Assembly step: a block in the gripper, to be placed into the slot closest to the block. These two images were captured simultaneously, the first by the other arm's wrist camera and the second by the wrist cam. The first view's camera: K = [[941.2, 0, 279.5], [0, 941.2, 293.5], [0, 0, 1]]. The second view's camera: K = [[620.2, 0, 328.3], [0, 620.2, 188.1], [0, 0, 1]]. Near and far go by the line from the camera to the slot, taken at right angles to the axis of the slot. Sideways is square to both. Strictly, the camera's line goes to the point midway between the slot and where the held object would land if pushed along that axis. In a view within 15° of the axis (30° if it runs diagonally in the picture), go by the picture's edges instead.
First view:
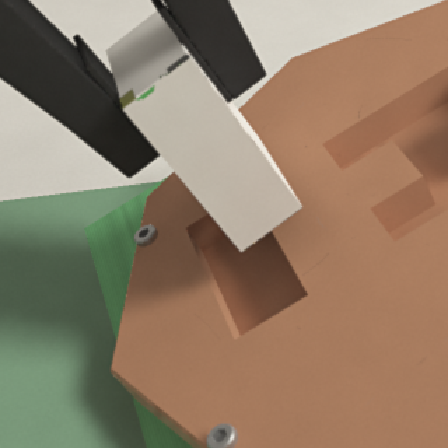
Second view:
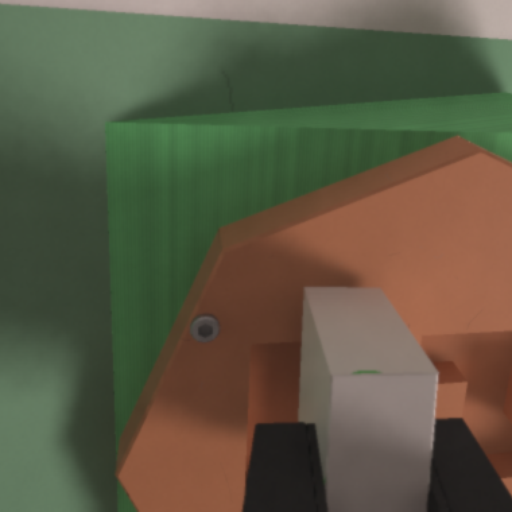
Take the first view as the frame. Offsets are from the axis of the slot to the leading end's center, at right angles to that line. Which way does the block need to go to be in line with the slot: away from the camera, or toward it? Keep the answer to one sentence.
It needs to go toward the camera.
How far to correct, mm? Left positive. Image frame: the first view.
10 mm
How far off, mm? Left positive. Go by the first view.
-10 mm
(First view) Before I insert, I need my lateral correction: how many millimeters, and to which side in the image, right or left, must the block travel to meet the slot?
10 mm, left
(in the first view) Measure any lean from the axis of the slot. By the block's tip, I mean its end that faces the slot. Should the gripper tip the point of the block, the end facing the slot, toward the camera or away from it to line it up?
Away from it
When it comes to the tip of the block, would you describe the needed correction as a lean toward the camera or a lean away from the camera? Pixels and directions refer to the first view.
Away
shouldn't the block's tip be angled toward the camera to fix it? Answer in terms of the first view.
no
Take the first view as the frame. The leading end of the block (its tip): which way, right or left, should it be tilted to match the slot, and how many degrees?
Left, 5°
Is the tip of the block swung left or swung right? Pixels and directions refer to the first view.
It's swung right.
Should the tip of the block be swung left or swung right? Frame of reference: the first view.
It should be swung left.
